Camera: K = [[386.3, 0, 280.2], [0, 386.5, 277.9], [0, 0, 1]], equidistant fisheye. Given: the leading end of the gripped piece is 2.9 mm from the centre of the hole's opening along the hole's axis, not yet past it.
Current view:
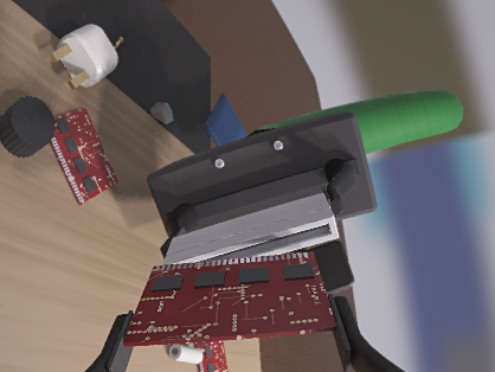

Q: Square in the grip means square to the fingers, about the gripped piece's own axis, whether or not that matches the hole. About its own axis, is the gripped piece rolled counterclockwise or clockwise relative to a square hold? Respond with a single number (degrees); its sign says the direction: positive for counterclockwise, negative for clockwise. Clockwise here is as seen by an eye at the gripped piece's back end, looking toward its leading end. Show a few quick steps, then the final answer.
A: Across its leading end, its midline runs from (156, 267) to (310, 253)
Square in the fingers, that would run from (156, 267) to (310, 253)
So it's rolled about 0°
So: 0
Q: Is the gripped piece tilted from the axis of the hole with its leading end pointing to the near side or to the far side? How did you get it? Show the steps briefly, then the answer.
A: If it were straight, the gripped piece would be seen about 30° from end-on
It's seen about 28° from end-on
Its back end leans 30 - 28 = 2° to the near side, so its leading end points to the far side
So: Far side
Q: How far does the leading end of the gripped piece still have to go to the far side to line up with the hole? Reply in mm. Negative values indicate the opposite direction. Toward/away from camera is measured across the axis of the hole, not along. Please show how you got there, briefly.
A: Leading end at (232, 260), hole at (248, 251)
Gap along the axis ≈ 2.9 mm
Pushed straight in, it lands at (232, 256)
Its miss has a component of 5.4 px to the far side
Scale that way ≈ 2.46 px/mm
Offset = 5.4 / 2.46 = 2.2 mm
So: -2.2
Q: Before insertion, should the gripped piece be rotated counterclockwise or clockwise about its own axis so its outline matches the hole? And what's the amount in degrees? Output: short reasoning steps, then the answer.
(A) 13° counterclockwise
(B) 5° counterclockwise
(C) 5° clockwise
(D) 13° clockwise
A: Across its leading end, its midline runs from (156, 267) to (310, 253)
Matched to the hole, that would run from (161, 282) to (308, 237)
So it's rolled about 13° clockwise
So: A
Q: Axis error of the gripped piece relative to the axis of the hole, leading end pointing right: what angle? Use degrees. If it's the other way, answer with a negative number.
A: -1
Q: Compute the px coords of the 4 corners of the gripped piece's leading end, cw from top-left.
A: (156, 265), (310, 251), (310, 255), (156, 269)
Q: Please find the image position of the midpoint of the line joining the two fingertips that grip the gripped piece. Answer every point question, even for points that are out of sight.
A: (229, 313)
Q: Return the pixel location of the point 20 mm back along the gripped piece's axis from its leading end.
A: (230, 291)
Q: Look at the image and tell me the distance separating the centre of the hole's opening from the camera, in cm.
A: 13.7 cm
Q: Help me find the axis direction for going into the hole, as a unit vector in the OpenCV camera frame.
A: [-0.06, -0.54, 0.84]
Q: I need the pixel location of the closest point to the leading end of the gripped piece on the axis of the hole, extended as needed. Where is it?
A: (248, 255)
